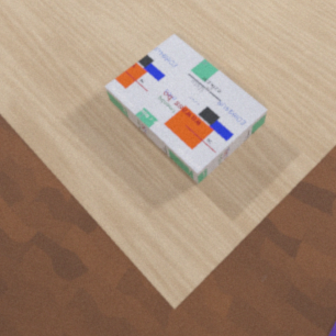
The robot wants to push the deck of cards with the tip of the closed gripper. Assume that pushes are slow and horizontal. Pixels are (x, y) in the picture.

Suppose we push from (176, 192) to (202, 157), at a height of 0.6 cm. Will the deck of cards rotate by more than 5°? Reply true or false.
true

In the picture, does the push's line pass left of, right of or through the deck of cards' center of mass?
Right of it

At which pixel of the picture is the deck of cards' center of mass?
(185, 104)
